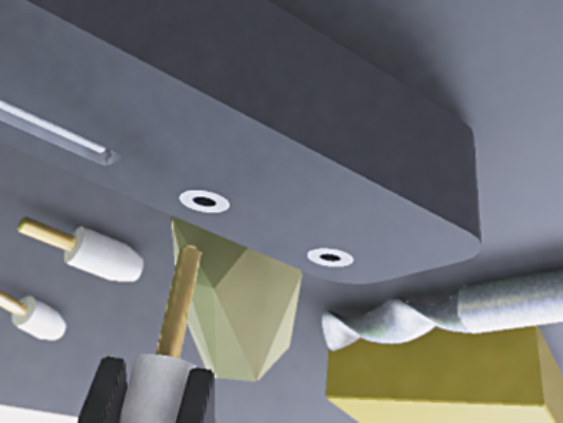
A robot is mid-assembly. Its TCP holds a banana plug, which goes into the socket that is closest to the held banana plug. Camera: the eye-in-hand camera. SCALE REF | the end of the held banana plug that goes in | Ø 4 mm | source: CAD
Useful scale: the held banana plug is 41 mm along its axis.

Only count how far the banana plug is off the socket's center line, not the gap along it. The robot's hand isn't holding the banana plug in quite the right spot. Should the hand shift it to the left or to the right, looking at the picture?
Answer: It should shift it to the right.
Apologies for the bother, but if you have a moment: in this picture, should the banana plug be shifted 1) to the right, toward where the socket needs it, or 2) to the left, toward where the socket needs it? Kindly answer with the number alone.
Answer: 1
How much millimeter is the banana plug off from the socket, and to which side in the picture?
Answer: 0.6 mm to the left
